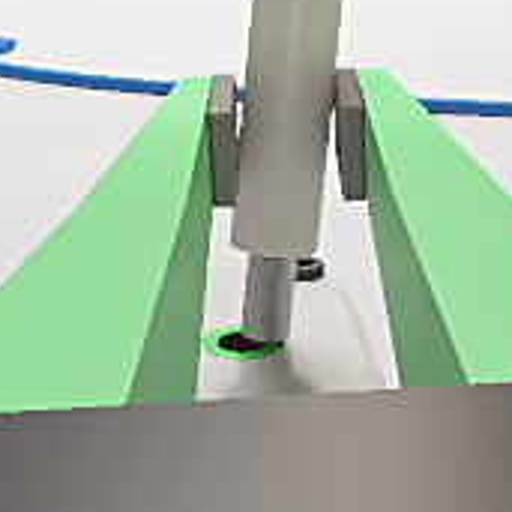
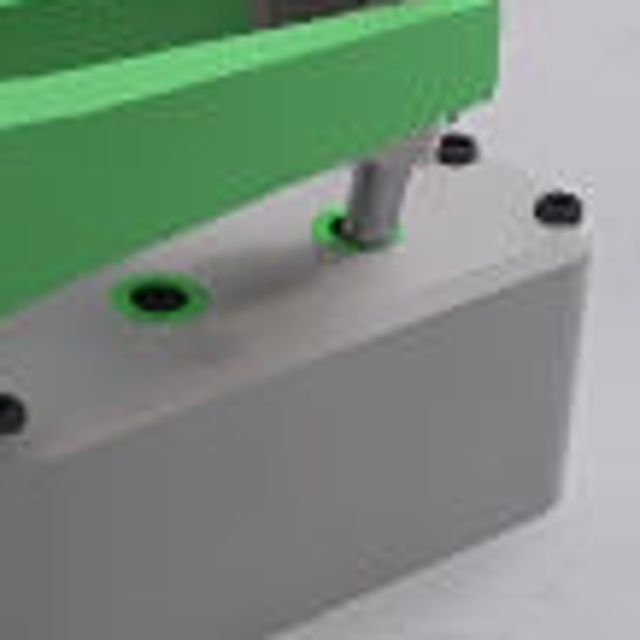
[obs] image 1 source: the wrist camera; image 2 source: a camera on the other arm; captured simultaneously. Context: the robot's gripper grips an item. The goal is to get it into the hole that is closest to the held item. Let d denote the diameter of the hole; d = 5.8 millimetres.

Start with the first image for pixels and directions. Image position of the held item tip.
[264, 340]
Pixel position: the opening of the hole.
[243, 342]
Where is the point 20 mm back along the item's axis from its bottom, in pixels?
[281, 166]
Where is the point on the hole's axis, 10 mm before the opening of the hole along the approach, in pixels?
[241, 258]
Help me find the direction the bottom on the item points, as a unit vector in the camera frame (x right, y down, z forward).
[-0.10, 0.99, 0.13]
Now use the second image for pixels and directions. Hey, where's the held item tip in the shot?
[367, 236]
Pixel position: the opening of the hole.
[357, 228]
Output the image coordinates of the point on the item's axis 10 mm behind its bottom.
[386, 151]
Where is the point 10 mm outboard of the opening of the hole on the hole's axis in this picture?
[363, 140]
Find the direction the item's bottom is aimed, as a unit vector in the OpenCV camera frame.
[-0.19, 0.81, 0.56]
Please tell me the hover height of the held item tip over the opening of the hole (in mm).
0
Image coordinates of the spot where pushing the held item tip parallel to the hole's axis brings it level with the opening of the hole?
[366, 240]
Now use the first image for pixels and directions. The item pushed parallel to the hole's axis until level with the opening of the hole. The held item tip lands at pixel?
[264, 343]
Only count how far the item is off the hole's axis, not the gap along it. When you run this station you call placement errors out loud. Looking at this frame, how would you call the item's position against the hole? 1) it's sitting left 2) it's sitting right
2
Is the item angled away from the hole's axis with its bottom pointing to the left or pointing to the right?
left
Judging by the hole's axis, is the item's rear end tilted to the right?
yes
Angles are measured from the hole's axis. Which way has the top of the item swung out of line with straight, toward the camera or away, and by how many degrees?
Away from the camera, 4°
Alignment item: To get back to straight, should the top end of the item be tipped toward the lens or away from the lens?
The top end should be tipped 4° toward the lens.
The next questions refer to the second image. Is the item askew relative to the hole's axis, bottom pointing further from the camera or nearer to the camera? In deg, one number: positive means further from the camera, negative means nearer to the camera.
2
